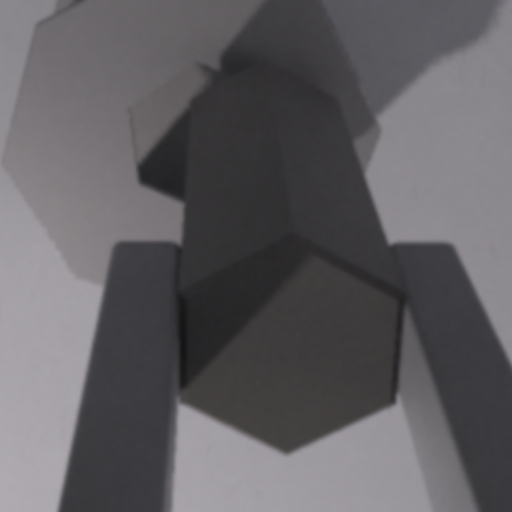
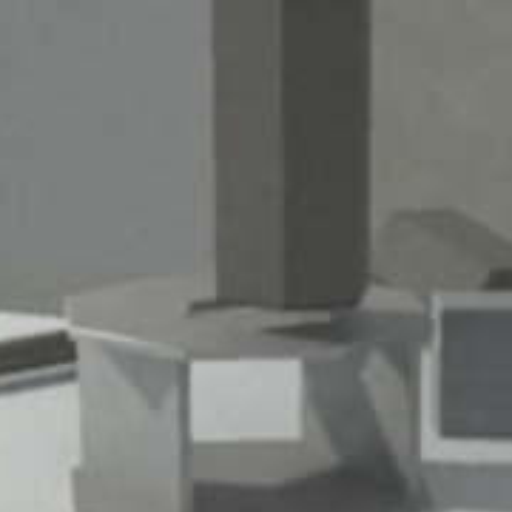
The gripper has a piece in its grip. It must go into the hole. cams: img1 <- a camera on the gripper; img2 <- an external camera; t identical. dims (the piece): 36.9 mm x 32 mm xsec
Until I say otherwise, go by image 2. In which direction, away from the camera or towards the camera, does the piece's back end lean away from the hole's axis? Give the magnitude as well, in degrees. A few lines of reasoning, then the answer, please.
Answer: If it were straight, the piece would be seen about 78° from end-on
It's seen about 78° from end-on
Its back end leans 78 - 78 = 0°
=> 0°
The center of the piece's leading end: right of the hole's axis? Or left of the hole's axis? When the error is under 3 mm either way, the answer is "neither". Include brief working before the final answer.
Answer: Tip at (293, 296), hole at (259, 311)
Gap along the axis ≈ 5.7 mm
Pushed straight in, it lands at (293, 321)
Its miss has a component of 34.2 px right
Scale that way ≈ 4.47 px/mm
Offset = 34.2 / 4.47 = 7.7 mm
=> right
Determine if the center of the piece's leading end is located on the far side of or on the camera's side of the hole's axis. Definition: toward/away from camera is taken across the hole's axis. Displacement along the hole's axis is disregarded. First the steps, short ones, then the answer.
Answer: Image 2: tip at (293, 296), hole at (259, 311)
Image 1: tip at (263, 137), hole at (204, 140)
Let g be the gap along the axis, d the offset away from image 2's camera, and s the offset to the right in image 2
s ≈ 7.6 mm
In image 2 it looks 3.3 mm out along the axis: 0.98 g + 0.21 d = 3.3
In image 1 it looks 13.2 mm across the axis (right is positive): -0.93 d + 0.36 s = 13.2
Solving: g = 5.8 mm, d = -11.3 mm
=> camera's side
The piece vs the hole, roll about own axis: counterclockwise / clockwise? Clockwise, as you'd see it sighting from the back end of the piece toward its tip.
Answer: clockwise
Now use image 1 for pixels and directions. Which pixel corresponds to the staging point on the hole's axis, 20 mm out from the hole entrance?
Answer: (203, 171)
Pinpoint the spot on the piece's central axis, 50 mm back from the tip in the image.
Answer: (274, 227)
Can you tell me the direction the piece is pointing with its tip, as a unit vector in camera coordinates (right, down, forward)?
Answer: [0.00, -0.40, 0.92]
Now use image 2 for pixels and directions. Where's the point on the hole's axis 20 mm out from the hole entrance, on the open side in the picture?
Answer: (258, 222)
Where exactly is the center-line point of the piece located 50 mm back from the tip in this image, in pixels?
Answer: (292, 67)
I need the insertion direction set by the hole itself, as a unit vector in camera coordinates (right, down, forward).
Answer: [-0.02, 0.94, 0.34]
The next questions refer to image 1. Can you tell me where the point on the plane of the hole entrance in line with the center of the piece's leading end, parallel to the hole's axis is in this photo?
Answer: (262, 129)
